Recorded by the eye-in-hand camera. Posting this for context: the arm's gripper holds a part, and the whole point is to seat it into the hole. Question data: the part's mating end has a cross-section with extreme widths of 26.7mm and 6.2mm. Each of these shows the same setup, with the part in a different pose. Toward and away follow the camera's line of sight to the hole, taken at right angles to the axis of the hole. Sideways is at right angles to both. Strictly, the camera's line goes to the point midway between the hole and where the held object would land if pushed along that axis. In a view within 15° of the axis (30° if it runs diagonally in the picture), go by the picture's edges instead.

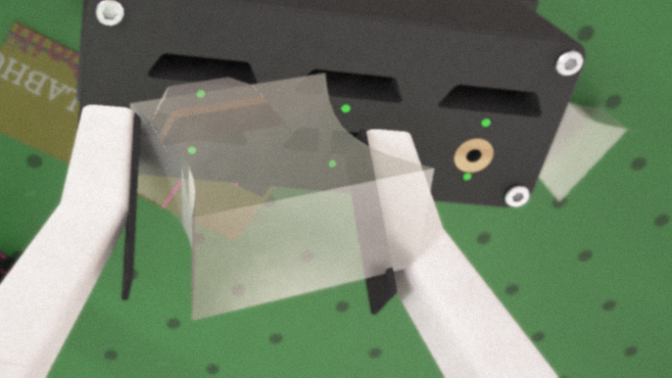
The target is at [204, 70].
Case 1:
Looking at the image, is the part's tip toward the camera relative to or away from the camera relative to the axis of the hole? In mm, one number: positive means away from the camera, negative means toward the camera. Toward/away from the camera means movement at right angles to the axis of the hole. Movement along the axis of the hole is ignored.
-1
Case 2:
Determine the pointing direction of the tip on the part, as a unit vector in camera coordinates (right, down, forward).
[-0.31, -0.43, 0.85]

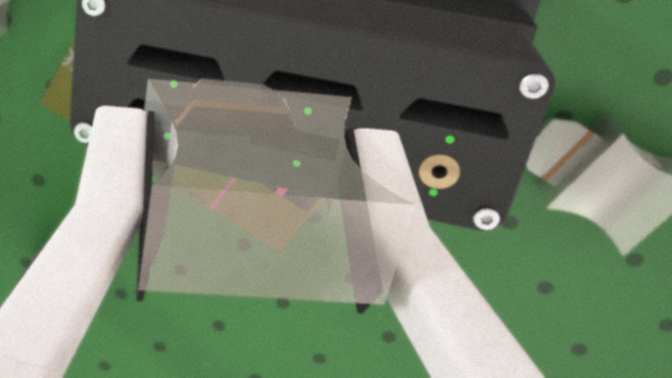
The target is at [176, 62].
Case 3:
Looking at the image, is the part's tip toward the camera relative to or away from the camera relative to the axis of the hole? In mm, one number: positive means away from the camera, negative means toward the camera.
-12
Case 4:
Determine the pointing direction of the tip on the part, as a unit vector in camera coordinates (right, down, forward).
[-0.06, -0.44, 0.90]

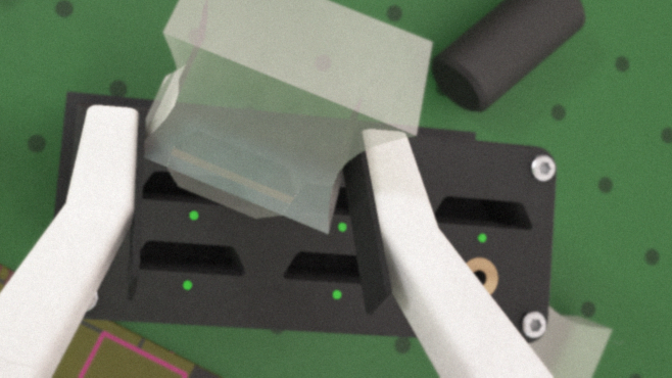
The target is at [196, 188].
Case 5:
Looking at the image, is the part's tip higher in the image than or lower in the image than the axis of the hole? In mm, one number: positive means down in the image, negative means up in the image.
0
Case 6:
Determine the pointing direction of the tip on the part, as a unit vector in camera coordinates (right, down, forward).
[-0.19, 0.56, 0.80]
